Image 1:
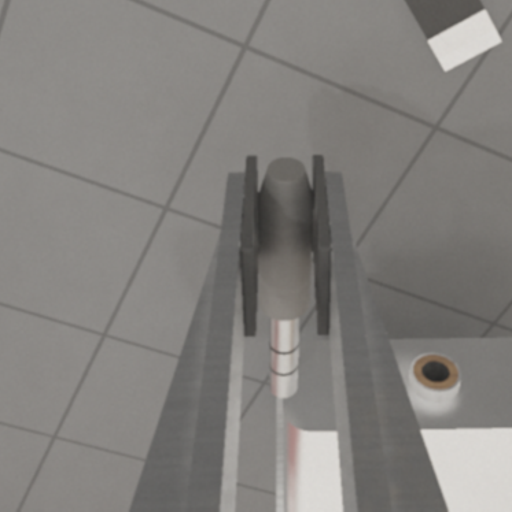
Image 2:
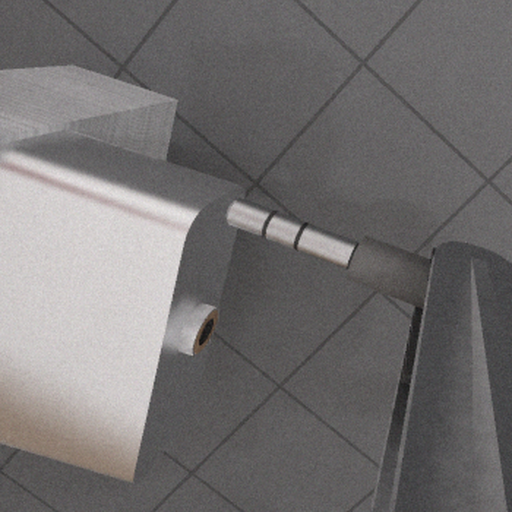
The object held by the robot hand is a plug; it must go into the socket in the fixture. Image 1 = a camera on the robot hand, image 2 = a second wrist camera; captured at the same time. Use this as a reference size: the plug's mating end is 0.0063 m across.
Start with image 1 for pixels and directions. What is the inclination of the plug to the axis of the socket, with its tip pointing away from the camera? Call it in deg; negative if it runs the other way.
5
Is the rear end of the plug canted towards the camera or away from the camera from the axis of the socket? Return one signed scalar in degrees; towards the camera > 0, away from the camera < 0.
5
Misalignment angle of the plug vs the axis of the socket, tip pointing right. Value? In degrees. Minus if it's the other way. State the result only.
-1
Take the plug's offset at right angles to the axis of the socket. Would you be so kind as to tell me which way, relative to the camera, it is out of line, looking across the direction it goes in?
Toward the camera
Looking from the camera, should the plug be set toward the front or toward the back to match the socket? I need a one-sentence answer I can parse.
It should be set toward the back.
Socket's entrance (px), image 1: (435, 371)
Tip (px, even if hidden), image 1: (283, 388)
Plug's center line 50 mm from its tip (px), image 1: (285, 230)
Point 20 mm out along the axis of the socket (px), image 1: (444, 310)
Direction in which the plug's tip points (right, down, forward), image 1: [-0.03, 0.77, 0.63]
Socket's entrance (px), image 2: (206, 331)
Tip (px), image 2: (232, 209)
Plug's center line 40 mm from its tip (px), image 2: (399, 273)
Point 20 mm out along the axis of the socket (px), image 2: (283, 355)
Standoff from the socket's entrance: 1.3 mm
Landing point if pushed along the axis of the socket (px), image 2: (226, 207)
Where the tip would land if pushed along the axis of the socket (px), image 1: (283, 392)
